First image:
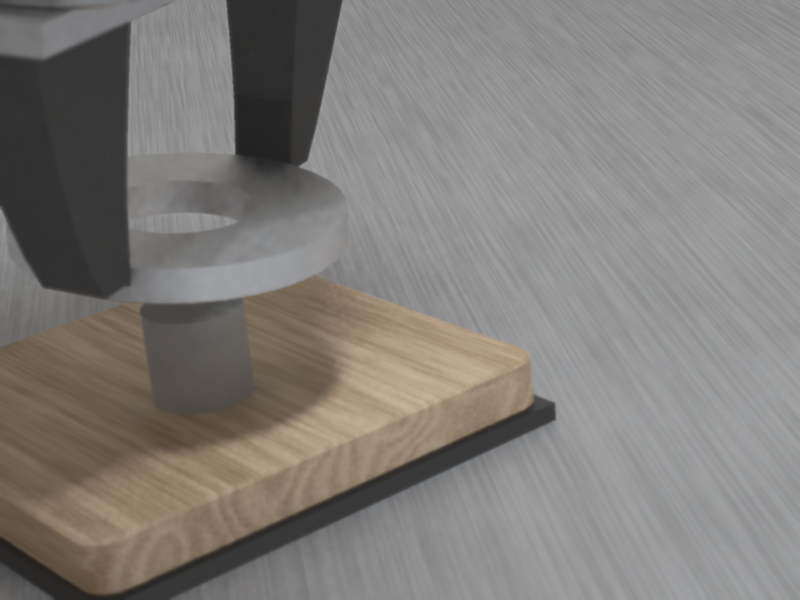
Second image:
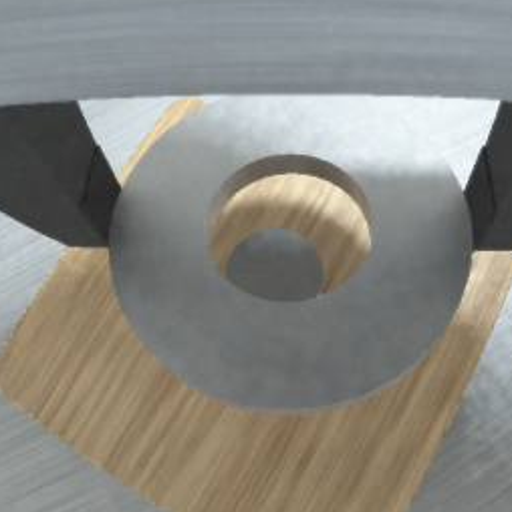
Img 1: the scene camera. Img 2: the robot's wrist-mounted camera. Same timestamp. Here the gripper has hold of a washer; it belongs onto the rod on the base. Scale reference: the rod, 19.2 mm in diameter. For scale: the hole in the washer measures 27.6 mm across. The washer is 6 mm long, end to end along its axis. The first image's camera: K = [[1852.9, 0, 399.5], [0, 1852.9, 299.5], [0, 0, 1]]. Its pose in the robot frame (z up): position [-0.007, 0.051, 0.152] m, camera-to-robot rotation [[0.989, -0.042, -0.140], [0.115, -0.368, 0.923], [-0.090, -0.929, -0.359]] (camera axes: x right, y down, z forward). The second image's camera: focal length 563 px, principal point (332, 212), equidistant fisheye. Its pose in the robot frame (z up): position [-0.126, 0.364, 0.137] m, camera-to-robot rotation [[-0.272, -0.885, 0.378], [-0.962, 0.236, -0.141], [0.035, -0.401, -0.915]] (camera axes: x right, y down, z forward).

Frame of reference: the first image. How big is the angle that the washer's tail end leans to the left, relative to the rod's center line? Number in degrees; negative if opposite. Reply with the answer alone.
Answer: -6

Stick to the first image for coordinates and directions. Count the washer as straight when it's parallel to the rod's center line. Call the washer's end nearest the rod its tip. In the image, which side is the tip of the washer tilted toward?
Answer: Left

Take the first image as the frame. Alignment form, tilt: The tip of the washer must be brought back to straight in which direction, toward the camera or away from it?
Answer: The tip must be brought back 3° toward the camera.

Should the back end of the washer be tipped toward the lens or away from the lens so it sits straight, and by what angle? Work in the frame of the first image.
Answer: Away from the lens, 3°

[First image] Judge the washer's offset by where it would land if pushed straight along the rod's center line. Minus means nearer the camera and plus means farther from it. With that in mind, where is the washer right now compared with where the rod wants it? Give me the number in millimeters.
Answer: -4 mm

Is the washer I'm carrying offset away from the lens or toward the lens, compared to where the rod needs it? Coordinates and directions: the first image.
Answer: It's offset toward the lens.
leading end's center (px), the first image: (179, 239)
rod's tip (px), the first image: (191, 304)
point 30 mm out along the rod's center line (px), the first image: (169, 149)
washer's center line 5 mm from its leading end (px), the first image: (178, 212)
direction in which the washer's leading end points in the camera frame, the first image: [-0.01, 0.92, 0.39]
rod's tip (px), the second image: (274, 273)
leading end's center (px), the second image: (290, 240)
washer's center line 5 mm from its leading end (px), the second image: (288, 226)
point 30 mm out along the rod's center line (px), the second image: (261, 211)
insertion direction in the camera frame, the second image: [-0.04, 0.40, 0.92]
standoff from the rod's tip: 14 mm
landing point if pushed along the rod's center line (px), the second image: (292, 266)
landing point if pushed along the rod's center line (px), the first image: (189, 312)
